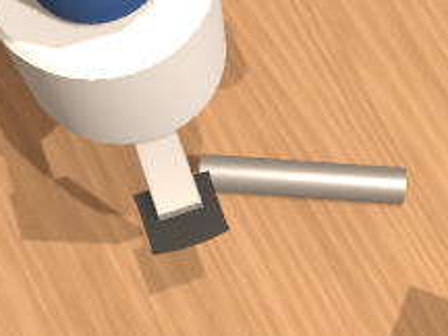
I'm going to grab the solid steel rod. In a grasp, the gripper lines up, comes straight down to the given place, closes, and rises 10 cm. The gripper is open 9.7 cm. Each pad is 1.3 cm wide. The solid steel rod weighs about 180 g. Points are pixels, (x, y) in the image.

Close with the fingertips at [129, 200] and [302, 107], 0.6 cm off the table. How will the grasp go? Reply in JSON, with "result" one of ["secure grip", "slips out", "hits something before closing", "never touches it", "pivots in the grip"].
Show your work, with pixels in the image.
Way in: clear.
The fingers overlap it by 1.2 cm from their tips.
They meet a corner or a slope.
That's too steep for friction to hold.
Answer: {"result": "slips out"}
